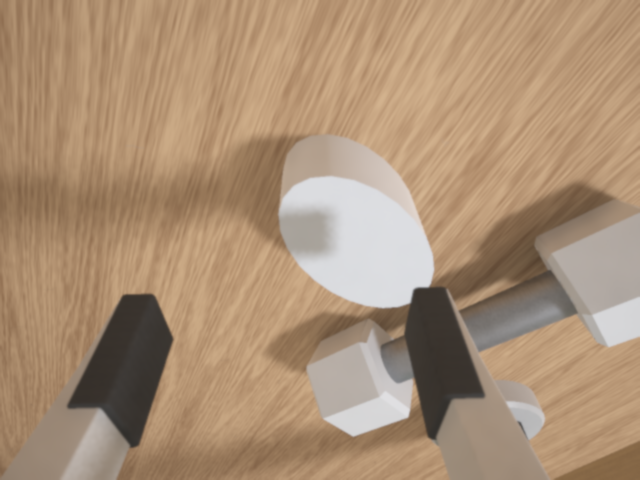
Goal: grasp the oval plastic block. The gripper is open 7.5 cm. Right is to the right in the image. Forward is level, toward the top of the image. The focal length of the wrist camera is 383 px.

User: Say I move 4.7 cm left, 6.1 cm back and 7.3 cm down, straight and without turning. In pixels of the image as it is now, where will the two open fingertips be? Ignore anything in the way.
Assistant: [146, 285] and [281, 281]

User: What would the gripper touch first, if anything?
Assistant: The oval plastic block

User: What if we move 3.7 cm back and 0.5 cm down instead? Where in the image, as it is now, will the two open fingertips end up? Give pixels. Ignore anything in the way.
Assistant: [194, 370] and [391, 365]
